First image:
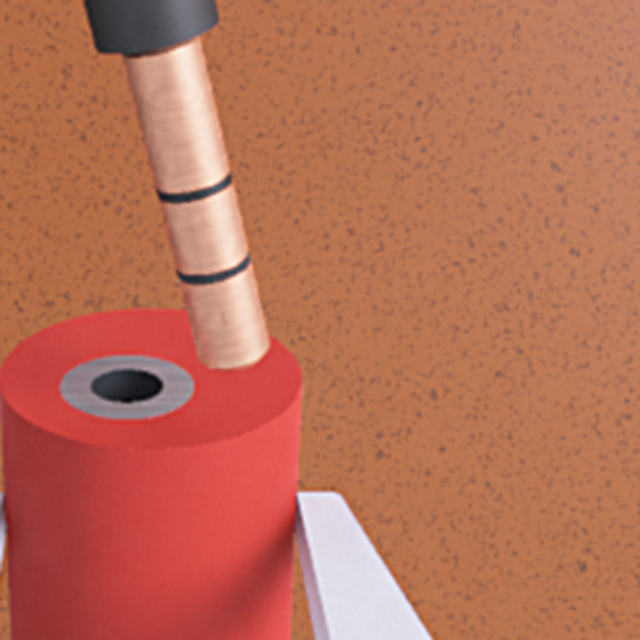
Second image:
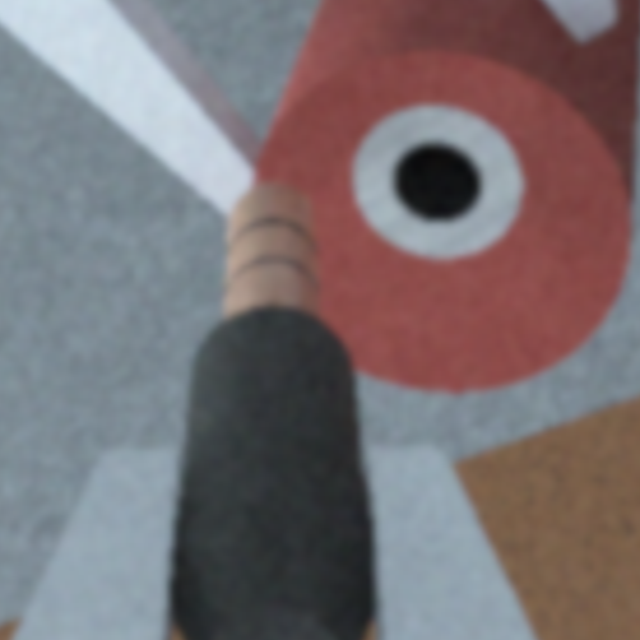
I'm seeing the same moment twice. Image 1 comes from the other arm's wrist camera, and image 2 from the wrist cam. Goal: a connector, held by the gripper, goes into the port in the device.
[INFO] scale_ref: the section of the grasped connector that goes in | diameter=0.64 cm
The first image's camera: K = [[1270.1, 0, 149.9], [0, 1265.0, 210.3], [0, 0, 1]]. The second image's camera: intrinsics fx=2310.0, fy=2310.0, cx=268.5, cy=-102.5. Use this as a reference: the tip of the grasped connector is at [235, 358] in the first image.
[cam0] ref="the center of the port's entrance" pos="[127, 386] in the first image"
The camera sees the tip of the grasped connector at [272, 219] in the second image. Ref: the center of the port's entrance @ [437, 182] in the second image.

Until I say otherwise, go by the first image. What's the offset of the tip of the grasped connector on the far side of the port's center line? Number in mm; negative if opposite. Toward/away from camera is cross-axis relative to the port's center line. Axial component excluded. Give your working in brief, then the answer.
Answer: The first image: tip at [235, 358], port at [127, 386]
The second image: tip at [272, 219], port at [437, 182]
Let g be the gap along the axis, d the offset away from the first image's camera, and s the offset to the right in the first image
s ≈ 9.8 mm
In the first image it looks 2.3 mm out along the axis: 0.88 g + 0.47 d - 0.02 s = 2.3
In the second image it looks -11.2 mm across the axis (right is positive): 0.72 d - 0.69 s = -11.2
Solving: g = 6.1 mm, d = -6.2 mm
So: -6.2
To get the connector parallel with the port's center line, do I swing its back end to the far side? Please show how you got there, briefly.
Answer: If it were straight, the connector would be seen about 63° from end-on
It's seen about 62° from end-on
Its back end leans 63 - 62 = 1° to the near side, so its tip points to the far side
So: yes
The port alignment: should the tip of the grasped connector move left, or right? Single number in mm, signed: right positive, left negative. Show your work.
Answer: Tip at [235, 358], port at [127, 386]
Gap along the axis ≈ 6.0 mm
Pushed straight in, it lands at [234, 419]
Its miss has a component of 107.3 px right
Scale that way ≈ 10.91 px/mm
Offset = 107.3 / 10.91 = 9.8 mm
So: -9.8
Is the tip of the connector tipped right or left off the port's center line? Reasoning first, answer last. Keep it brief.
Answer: Tip at [235, 358]
30 mm back along its center line: [157, 33]
If it were straight, that would be at [244, 21]
The difference has a component of 87.5 px left
At about 12.6 px/mm, that's 87.5 / 12.6 = 6.9 mm
Its back end leans asin(6.9 / 30) = 13° that way, so its tip points right
So: right
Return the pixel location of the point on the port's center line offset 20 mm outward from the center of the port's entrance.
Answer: [125, 185]
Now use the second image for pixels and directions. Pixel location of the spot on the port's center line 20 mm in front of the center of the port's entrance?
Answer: [405, 319]
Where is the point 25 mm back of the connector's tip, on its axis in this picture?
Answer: [272, 351]
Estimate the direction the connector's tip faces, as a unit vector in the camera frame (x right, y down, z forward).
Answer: [0.00, -0.20, 0.98]
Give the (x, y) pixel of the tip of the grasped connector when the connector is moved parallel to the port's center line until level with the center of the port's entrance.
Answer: [285, 181]
